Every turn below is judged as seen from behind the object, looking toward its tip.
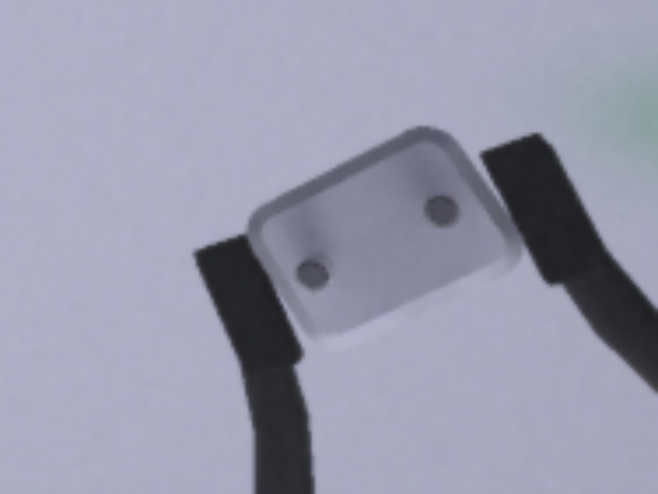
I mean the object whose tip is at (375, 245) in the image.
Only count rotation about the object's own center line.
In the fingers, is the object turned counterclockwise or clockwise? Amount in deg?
Clockwise, 7.8°
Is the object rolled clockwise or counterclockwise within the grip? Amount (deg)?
Clockwise, 7.8°
